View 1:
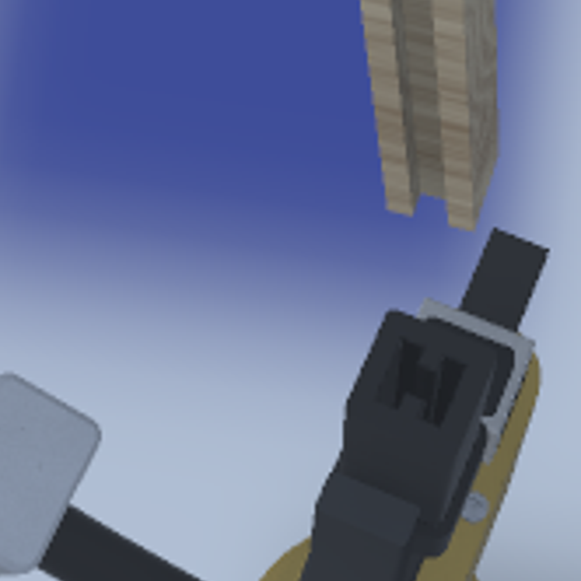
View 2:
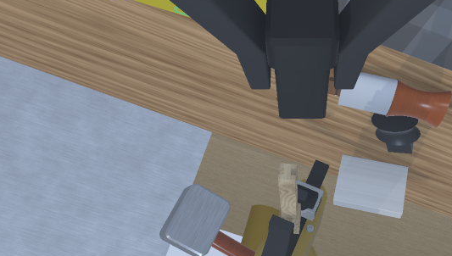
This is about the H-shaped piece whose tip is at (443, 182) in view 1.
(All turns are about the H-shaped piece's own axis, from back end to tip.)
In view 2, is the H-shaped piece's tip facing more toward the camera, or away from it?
toward
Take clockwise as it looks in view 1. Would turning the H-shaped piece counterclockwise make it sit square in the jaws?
yes
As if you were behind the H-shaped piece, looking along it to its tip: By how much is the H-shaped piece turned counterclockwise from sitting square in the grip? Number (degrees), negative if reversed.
-18
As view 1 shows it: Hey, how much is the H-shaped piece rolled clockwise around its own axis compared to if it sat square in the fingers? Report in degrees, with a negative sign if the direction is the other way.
18
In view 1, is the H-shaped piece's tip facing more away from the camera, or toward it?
away
